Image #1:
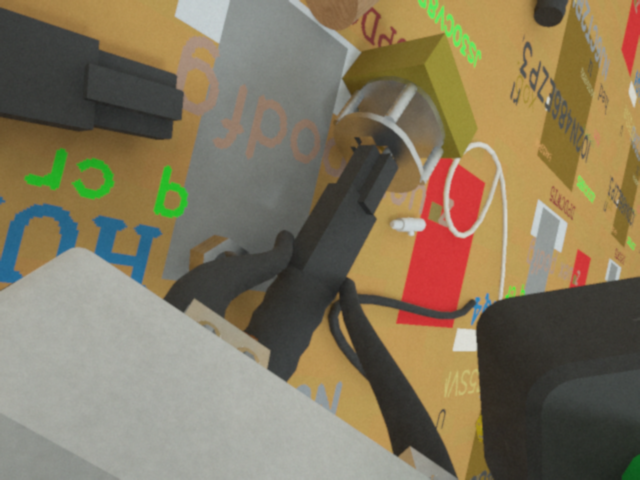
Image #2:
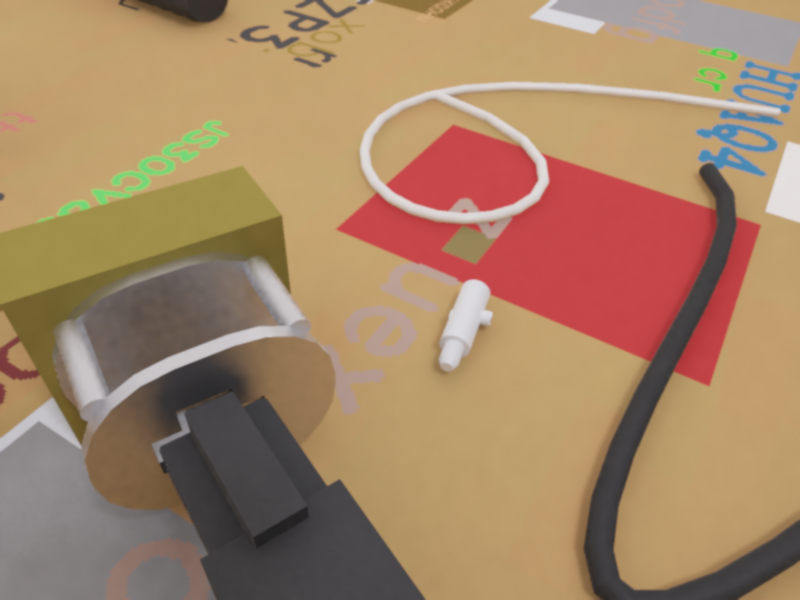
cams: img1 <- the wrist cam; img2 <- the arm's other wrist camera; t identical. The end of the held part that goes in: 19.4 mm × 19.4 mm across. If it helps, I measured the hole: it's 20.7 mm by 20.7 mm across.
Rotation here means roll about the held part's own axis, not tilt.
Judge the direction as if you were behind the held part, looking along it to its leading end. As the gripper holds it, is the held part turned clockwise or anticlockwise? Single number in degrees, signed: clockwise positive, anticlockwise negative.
30

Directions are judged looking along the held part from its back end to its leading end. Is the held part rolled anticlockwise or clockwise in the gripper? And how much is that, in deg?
clockwise, 30°

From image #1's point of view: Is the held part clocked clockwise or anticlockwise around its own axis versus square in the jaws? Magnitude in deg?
clockwise, 30°
